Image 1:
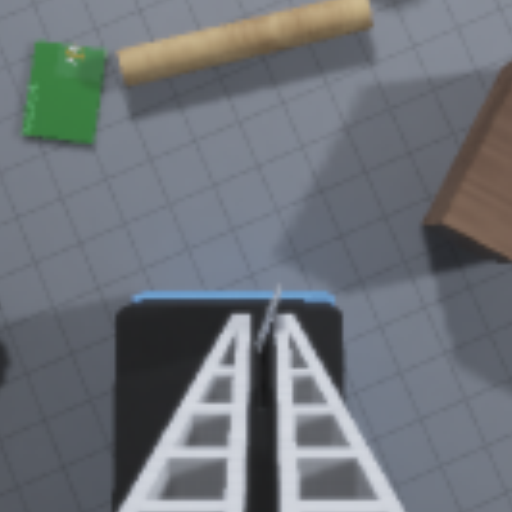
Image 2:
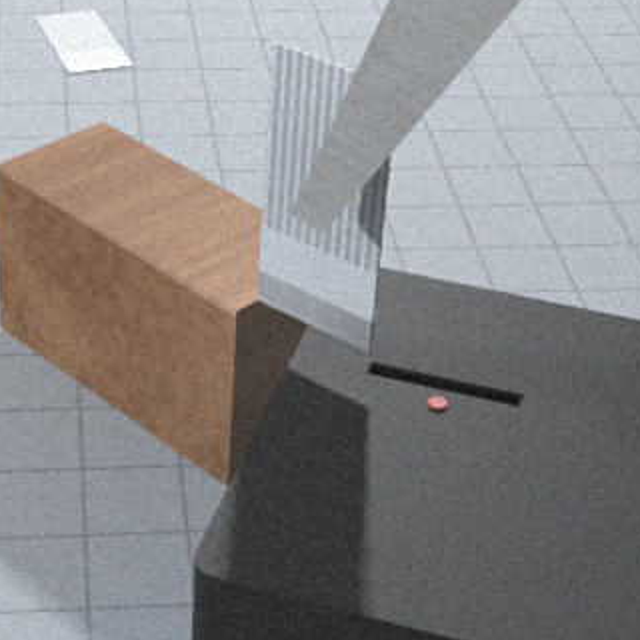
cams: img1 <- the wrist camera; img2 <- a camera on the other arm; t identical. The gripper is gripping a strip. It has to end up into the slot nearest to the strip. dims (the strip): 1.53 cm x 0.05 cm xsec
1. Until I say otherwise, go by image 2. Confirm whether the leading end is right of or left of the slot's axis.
Left

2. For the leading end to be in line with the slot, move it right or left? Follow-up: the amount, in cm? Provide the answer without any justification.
Right, 1.51 cm

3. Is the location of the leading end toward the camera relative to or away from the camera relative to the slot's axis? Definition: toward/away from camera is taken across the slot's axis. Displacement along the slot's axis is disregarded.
Away

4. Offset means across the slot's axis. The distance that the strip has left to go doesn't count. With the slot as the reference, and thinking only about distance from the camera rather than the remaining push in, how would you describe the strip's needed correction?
Closer to the camera

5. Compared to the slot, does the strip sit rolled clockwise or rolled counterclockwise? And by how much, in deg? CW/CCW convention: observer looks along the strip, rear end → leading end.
Clockwise, 20.4°

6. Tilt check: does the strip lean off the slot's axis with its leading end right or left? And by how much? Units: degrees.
0.0°

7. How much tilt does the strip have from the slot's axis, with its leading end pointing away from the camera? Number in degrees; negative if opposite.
0.0

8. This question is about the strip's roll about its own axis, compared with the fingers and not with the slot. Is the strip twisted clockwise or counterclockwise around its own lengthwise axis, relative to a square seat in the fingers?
Clockwise
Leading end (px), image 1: [267, 314]
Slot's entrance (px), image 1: [263, 375]
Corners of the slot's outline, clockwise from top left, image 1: [259, 342], [266, 342], [266, 409], [259, 409]
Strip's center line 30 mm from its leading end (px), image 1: [268, 325]
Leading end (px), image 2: [313, 324]
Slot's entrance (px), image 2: [444, 384]
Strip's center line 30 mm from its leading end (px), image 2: [332, 83]
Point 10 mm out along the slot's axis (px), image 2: [455, 309]
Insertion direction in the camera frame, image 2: [-0.03, 0.83, 0.55]
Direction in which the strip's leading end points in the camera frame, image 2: [-0.03, 0.83, 0.55]
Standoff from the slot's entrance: 0.34 cm
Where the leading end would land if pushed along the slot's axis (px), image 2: [311, 349]
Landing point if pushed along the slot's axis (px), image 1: [267, 313]

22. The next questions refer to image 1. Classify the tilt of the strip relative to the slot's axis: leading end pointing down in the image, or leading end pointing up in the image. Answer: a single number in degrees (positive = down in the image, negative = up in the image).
0.0

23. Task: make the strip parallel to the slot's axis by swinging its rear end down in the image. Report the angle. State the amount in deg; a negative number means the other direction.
0.0
